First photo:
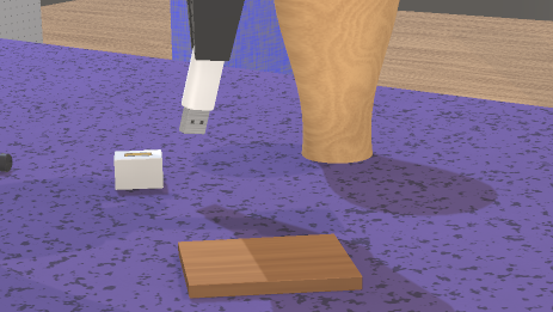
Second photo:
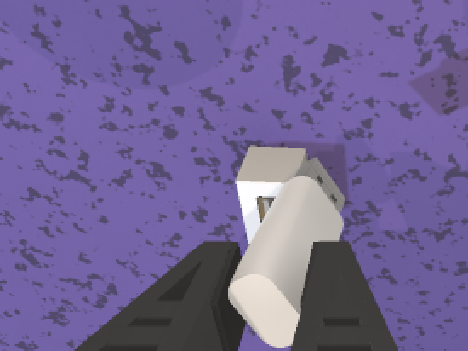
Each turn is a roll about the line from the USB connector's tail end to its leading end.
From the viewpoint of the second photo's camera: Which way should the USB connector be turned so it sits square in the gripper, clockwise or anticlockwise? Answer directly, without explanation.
Clockwise

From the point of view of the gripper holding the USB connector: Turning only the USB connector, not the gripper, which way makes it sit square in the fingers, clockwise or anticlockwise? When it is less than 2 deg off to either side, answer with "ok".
Clockwise

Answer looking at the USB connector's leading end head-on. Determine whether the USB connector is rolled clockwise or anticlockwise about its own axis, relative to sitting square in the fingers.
Clockwise

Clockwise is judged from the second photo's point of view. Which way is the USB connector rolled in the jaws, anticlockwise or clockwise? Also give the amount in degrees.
Anticlockwise, 30 deg
